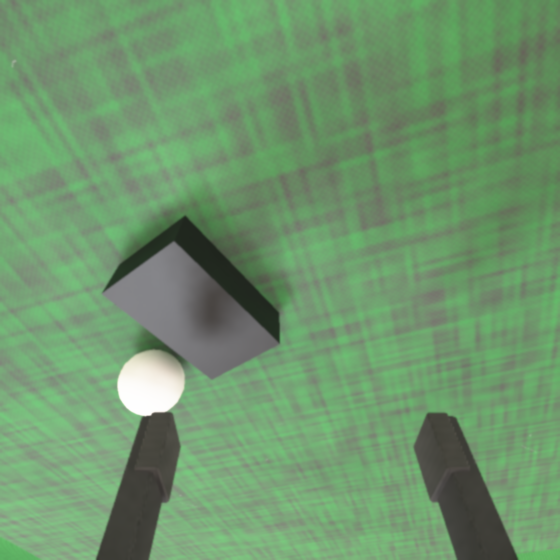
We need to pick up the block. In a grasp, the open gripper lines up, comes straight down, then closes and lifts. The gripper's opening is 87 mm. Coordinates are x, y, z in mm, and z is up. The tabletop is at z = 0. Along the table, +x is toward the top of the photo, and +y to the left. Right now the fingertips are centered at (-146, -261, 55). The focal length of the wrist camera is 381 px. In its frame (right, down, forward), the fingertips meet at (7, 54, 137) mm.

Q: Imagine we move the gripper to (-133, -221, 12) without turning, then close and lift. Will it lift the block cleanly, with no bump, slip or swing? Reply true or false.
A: true

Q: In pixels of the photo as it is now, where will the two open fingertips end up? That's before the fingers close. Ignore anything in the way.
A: (100, 320) and (303, 322)

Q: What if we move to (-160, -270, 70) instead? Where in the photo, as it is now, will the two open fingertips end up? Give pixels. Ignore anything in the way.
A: (200, 491) and (449, 491)

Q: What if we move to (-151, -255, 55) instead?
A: (163, 437) and (400, 437)

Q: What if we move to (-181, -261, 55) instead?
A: (190, 479) and (400, 479)
